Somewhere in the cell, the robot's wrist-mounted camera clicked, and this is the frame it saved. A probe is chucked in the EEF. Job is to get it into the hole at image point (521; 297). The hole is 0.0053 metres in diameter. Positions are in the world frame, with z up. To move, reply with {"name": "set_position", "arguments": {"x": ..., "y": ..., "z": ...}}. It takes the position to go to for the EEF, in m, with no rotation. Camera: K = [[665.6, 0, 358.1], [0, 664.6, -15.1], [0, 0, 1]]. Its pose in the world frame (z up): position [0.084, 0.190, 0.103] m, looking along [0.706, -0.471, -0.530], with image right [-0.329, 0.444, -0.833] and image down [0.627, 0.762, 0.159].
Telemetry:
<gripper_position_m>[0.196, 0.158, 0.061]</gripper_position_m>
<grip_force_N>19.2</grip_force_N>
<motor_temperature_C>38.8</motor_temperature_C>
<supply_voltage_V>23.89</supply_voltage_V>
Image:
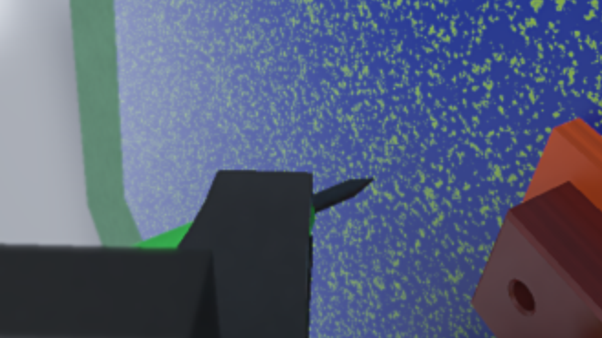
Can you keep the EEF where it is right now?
{"name": "set_position", "arguments": {"x": 0.196, "y": 0.158, "z": 0.061}}
